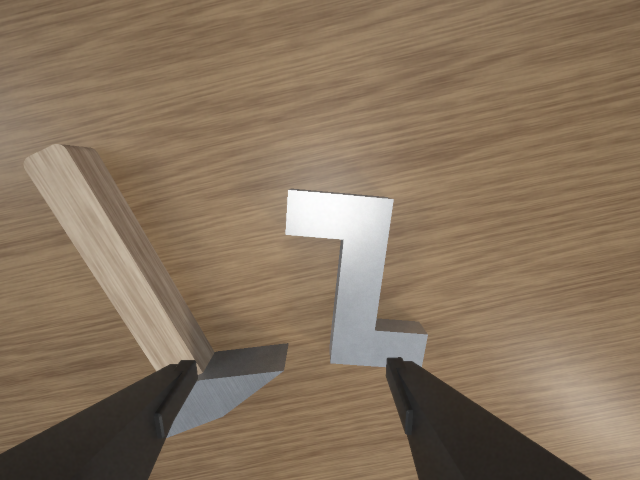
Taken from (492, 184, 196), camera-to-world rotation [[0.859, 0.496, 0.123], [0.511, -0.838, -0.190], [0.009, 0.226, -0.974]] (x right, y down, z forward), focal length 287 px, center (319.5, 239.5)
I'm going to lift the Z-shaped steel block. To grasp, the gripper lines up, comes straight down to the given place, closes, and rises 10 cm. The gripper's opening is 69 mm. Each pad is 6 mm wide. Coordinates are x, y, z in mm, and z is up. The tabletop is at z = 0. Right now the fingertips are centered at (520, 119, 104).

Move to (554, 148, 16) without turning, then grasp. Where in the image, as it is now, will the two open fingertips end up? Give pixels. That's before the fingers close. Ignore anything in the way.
(317, 270) and (421, 269)

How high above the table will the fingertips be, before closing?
16 mm

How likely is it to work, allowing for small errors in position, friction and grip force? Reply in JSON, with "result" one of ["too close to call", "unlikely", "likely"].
{"result": "too close to call"}
